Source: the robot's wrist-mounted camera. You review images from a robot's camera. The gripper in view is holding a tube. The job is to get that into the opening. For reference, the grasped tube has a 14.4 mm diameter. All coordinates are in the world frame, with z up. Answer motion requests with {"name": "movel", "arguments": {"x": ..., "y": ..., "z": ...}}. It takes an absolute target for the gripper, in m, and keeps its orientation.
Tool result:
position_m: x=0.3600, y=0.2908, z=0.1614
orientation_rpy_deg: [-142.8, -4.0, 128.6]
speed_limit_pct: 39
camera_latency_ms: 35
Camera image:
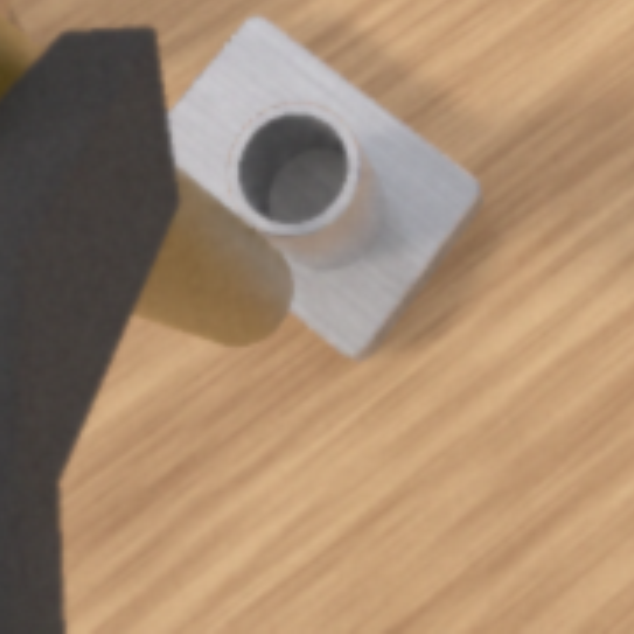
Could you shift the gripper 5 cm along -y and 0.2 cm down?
{"name": "movel", "arguments": {"x": 0.3600, "y": 0.2408, "z": 0.1594}}
